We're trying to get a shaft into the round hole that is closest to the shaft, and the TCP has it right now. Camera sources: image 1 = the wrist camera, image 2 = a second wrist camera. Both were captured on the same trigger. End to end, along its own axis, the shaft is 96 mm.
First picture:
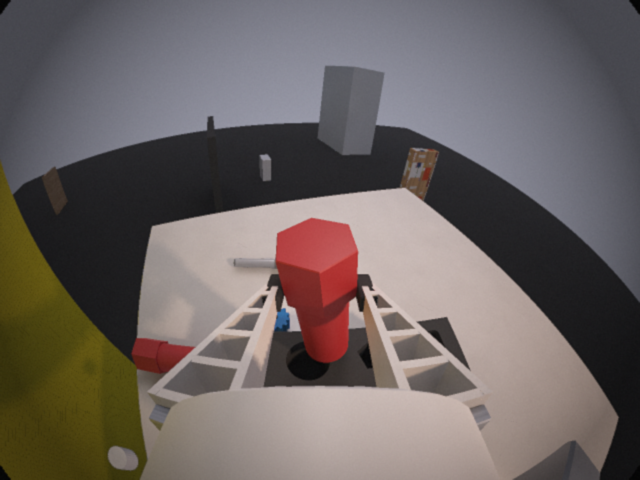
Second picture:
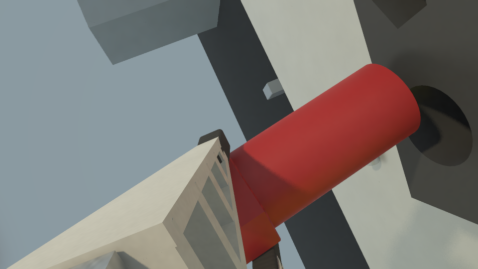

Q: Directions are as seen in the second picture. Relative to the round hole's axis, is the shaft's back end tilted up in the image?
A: no

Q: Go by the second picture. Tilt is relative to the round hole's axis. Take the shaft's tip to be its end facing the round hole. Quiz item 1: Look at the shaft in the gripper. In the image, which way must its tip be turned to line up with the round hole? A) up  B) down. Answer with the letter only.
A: B

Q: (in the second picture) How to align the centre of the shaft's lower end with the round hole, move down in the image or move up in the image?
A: down

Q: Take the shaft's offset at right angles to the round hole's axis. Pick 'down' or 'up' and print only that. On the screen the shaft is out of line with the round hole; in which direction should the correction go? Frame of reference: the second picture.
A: down

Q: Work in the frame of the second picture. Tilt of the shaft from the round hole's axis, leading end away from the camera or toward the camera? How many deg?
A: toward, 5°

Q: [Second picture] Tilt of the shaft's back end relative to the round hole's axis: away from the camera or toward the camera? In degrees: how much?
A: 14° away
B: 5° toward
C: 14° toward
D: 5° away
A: D

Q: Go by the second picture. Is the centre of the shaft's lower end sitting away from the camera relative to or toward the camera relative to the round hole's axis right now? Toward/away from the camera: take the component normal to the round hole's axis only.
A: away

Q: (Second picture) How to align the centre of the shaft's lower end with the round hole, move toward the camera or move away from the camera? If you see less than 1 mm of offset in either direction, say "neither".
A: toward
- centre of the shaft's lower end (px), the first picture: [326, 343]
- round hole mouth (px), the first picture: [308, 360]
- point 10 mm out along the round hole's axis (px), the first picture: [308, 354]
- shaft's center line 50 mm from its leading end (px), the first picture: [321, 303]
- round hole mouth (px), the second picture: [432, 126]
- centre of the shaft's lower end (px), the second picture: [387, 99]
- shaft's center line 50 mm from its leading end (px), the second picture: [280, 170]
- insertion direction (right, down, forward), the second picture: [0.90, -0.39, 0.19]
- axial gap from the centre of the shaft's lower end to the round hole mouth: 8 mm
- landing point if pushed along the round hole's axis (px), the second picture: [405, 91]
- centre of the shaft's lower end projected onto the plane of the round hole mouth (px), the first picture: [325, 348]
